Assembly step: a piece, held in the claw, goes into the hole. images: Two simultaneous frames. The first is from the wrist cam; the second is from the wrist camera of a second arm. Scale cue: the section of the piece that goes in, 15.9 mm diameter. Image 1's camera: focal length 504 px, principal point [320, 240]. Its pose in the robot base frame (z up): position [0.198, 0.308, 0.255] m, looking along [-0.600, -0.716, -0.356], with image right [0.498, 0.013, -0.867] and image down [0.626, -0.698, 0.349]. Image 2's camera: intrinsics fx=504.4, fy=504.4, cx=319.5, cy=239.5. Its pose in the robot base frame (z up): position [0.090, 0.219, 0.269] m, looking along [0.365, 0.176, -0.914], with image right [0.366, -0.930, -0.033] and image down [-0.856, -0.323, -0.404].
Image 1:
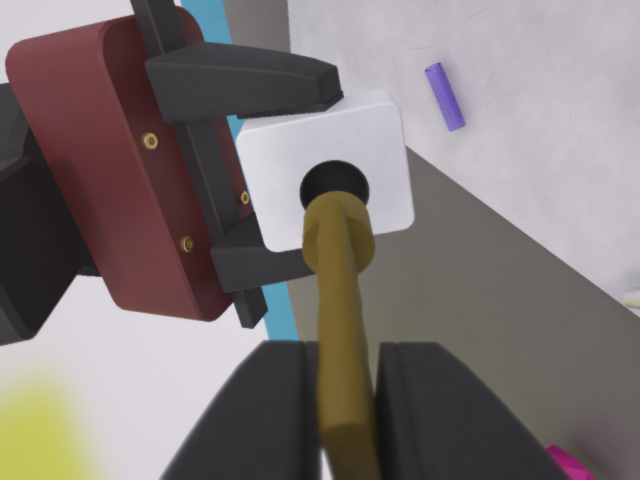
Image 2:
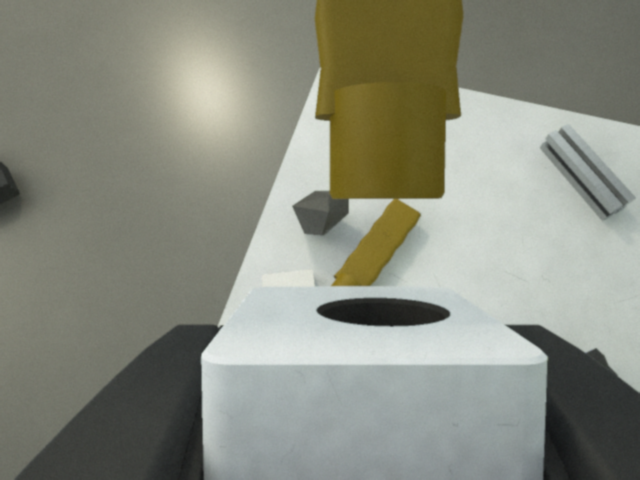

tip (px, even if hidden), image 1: [336, 220]
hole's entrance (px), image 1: [334, 193]
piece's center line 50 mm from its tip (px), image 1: [347, 360]
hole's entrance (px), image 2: [382, 310]
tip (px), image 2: [386, 198]
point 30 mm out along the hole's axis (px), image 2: [384, 95]
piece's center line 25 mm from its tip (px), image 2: [388, 14]
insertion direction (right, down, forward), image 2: [0.00, 1.00, 0.08]
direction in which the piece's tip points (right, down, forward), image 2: [0.00, 1.00, 0.08]
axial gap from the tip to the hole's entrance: 15.9 mm
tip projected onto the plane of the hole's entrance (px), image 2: [385, 310]
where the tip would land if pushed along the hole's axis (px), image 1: [334, 194]
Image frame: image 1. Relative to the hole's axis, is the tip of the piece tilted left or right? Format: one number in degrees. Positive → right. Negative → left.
0
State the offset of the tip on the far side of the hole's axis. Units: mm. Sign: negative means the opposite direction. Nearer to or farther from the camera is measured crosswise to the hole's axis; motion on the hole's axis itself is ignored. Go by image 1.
0.4
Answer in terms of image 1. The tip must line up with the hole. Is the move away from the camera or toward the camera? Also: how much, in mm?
toward, 0.4 mm
